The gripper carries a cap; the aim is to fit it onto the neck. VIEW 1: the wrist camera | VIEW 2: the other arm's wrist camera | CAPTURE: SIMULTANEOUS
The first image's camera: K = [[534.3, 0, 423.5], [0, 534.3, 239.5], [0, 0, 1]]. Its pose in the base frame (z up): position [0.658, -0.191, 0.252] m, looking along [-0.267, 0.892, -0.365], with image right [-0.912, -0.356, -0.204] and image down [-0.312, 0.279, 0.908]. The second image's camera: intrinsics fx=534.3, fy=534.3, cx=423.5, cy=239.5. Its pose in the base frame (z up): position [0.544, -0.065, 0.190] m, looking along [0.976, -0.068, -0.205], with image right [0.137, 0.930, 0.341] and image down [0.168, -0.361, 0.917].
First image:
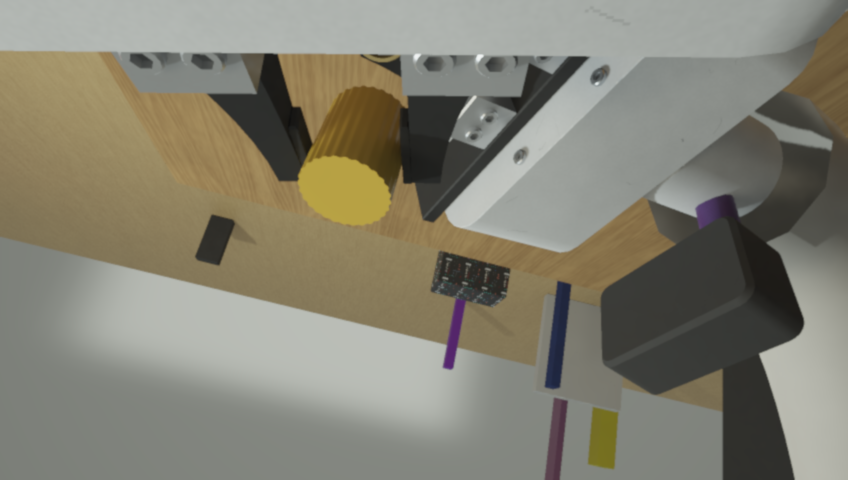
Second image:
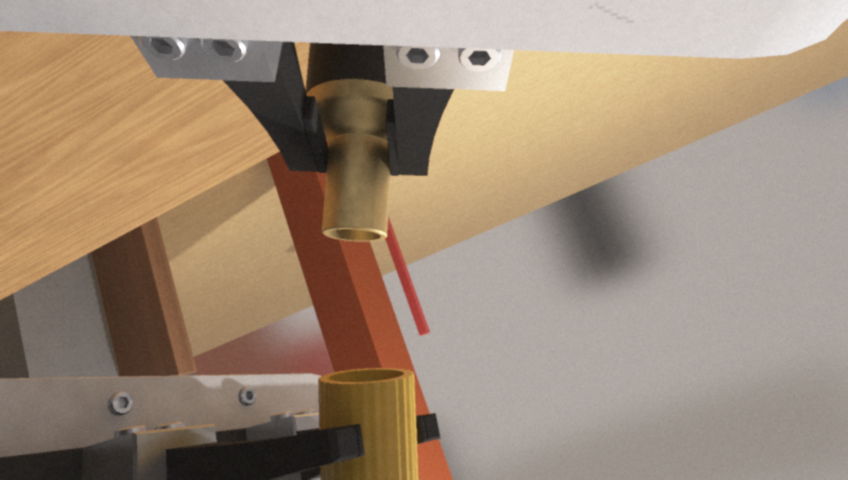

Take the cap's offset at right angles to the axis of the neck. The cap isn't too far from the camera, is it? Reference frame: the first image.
Yes, it is.
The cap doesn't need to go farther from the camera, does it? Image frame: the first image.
No, it doesn't.
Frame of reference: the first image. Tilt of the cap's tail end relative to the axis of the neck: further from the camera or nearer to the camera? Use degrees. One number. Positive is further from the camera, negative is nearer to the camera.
2
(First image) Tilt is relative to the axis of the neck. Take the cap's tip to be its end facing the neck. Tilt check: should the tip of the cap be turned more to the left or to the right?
left
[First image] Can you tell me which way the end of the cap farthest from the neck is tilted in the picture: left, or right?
Left
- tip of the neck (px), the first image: [381, 38]
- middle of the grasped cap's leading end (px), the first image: [370, 122]
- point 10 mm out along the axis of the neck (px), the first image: [378, 59]
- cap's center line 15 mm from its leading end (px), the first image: [353, 167]
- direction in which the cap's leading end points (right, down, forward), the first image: [0.16, -0.74, 0.65]
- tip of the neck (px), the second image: [354, 235]
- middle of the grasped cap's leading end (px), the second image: [366, 375]
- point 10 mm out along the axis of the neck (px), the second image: [351, 284]
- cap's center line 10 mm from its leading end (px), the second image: [368, 429]
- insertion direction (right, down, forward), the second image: [0.04, -0.98, 0.21]
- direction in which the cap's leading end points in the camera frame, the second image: [-0.04, -1.00, 0.09]
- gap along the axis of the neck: 27.4 mm
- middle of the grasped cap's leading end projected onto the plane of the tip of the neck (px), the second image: [374, 233]
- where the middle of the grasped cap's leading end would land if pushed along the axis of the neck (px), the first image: [379, 55]
